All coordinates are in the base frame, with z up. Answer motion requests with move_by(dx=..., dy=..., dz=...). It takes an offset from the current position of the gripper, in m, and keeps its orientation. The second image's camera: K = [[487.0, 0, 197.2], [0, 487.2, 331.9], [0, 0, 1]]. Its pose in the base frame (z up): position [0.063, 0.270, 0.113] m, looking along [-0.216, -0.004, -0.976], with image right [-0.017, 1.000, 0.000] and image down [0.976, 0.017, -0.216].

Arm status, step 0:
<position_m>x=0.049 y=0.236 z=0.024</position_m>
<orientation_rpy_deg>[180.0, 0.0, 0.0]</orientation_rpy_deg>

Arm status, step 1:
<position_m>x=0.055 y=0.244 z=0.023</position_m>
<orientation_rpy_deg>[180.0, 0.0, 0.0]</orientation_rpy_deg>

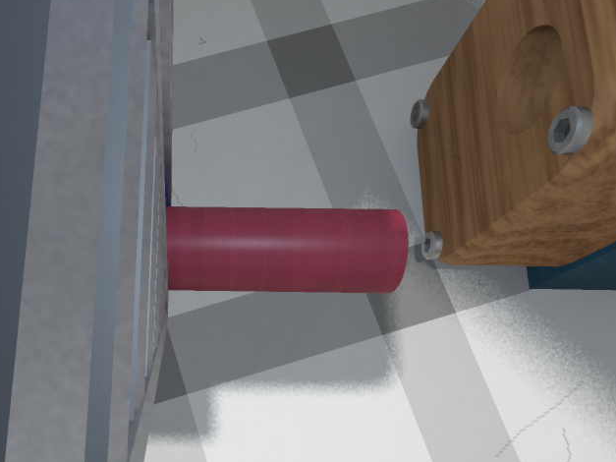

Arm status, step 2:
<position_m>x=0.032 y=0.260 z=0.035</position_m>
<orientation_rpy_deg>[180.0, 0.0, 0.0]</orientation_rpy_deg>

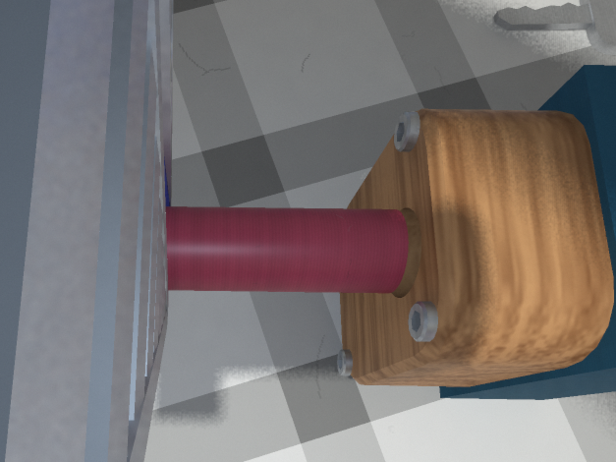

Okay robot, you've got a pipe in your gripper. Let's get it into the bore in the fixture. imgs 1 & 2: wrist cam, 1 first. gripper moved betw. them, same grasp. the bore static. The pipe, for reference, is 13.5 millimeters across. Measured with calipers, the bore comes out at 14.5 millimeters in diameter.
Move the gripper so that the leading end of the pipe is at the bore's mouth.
move_by(dx=0.000, dy=0.002, dz=0.000)
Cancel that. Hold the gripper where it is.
move_by(dx=0.000, dy=0.000, dz=0.000)
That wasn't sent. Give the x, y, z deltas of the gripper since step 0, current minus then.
x=-0.017 y=0.024 z=0.011
